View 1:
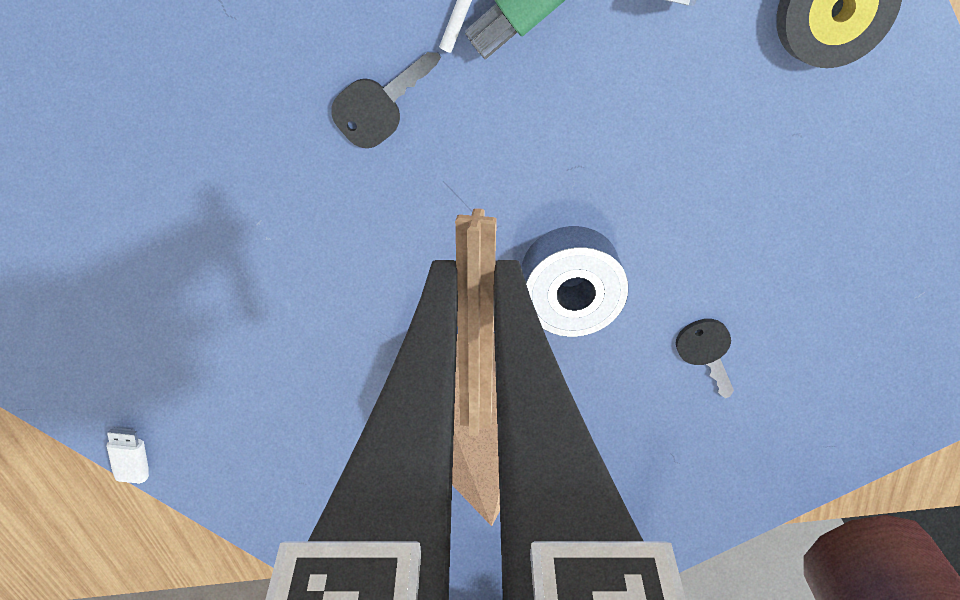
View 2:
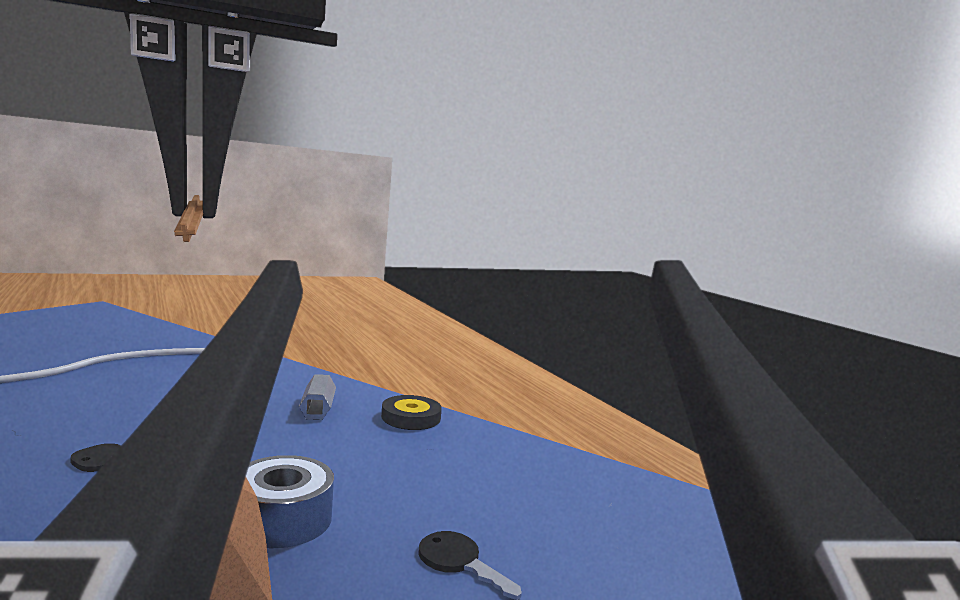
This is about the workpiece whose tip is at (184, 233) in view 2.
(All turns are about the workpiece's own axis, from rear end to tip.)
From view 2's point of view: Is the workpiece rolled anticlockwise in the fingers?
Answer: Yes

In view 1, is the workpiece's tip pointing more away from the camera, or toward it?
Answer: Away

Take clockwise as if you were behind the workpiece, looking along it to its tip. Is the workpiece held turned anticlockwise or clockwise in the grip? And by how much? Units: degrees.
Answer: 8° clockwise

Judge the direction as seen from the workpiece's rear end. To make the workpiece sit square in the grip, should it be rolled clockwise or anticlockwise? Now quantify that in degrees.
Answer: 8° anticlockwise
